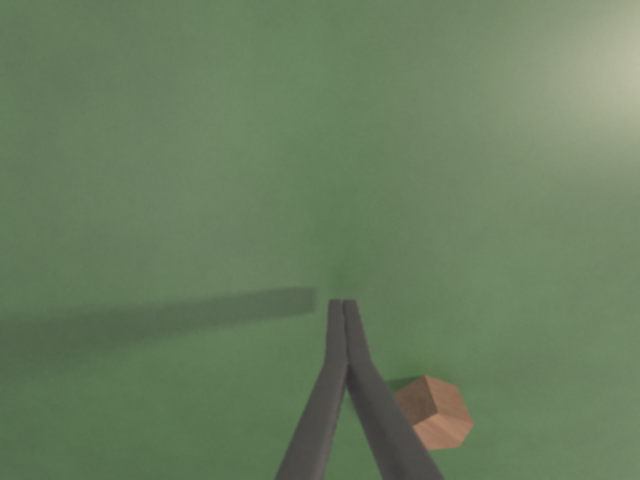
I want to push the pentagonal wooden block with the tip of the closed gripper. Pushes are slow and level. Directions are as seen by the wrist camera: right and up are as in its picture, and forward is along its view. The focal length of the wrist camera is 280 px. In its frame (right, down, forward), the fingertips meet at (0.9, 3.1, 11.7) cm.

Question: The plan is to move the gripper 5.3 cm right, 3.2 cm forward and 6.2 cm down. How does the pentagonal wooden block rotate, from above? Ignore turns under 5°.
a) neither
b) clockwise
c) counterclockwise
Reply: b

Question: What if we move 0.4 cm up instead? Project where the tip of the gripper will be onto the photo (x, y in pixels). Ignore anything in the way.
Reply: (341, 304)
